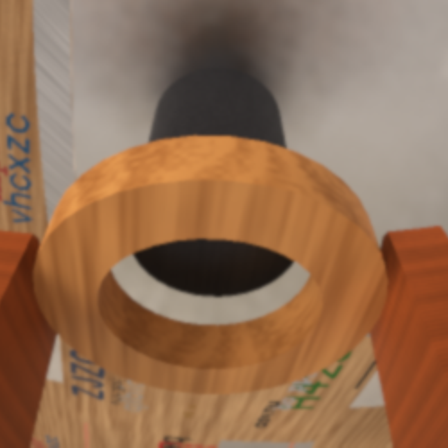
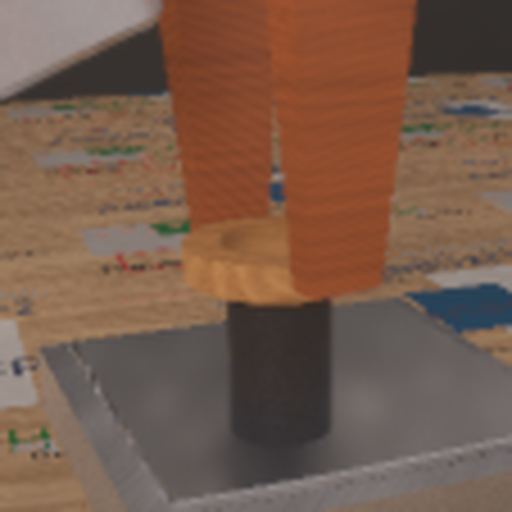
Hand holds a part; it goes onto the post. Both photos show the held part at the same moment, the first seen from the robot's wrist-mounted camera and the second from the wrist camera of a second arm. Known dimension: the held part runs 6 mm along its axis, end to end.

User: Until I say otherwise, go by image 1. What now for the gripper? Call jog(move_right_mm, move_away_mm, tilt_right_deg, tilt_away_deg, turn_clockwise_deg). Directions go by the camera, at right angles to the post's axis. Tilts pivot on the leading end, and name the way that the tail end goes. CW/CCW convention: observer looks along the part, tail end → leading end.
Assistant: jog(0.4, 0.3, 0, 0, 0)
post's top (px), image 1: (215, 244)
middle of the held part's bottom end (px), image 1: (210, 267)
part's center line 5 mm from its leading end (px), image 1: (209, 304)
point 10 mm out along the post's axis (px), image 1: (213, 315)
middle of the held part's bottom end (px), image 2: (278, 274)
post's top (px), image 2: (279, 294)
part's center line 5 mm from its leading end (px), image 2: (278, 246)
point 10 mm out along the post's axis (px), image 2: (278, 239)
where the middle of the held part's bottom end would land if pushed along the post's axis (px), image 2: (278, 295)
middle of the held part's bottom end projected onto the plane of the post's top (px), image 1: (211, 242)
